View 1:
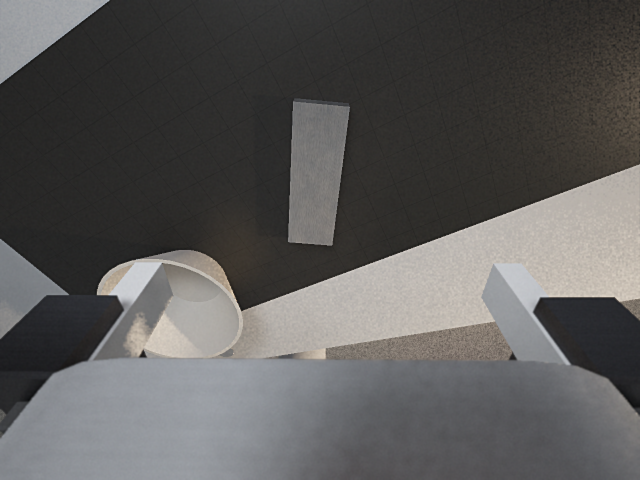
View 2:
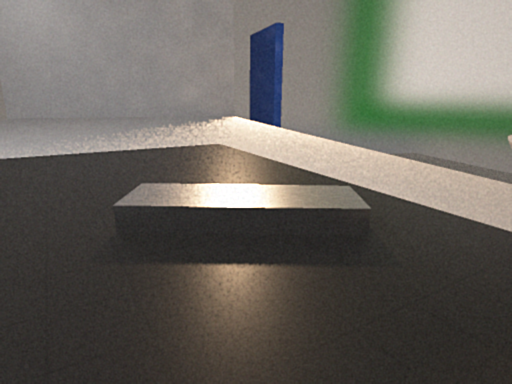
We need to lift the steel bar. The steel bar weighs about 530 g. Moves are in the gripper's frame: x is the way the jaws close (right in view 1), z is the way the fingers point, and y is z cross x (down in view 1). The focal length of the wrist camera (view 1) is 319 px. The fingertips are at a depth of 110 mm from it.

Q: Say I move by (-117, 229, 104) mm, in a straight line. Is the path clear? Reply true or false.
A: true

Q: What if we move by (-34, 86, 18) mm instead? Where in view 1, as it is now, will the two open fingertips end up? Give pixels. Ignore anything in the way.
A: (164, 377) and (363, 379)

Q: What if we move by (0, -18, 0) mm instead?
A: (155, 233) and (500, 233)

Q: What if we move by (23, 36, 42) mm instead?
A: (266, 277) and (477, 278)

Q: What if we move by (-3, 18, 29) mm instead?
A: (200, 267) and (441, 268)
